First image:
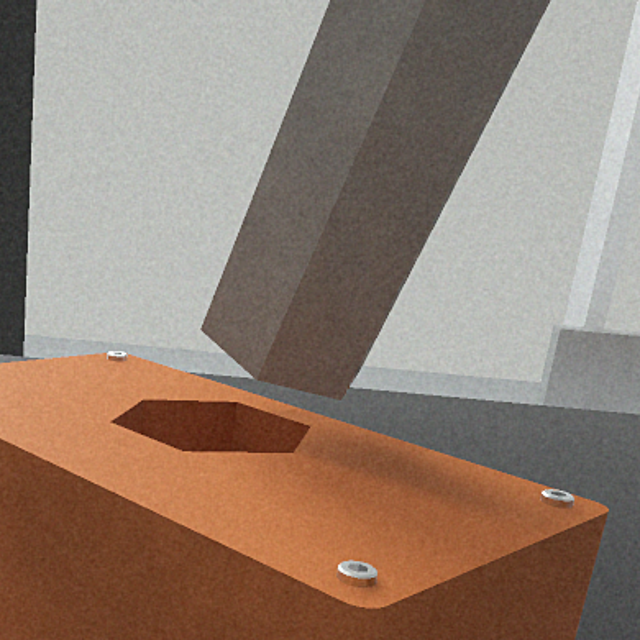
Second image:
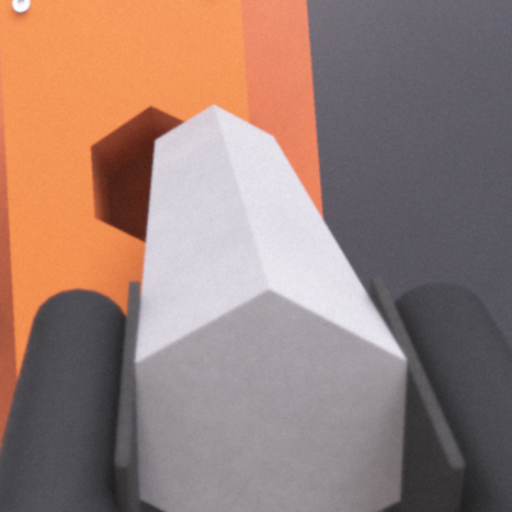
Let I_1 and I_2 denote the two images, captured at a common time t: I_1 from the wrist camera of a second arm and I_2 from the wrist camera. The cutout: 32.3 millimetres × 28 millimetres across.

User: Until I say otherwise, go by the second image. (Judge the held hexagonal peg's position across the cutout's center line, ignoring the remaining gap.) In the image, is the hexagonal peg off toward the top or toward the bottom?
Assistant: Bottom

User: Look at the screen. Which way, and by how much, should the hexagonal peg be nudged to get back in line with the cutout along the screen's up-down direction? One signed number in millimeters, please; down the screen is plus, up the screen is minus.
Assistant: -0.7 mm

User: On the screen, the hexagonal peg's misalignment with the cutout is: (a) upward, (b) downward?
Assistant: (b) downward

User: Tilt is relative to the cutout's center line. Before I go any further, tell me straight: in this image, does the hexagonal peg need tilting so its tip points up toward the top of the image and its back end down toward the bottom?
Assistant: No

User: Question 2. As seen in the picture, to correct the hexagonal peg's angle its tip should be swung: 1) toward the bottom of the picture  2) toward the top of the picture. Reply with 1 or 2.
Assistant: 1

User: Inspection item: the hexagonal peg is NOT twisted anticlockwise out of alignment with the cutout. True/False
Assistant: True

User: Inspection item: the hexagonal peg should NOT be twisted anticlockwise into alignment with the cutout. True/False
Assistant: False

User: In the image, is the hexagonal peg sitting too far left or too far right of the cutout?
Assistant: Right
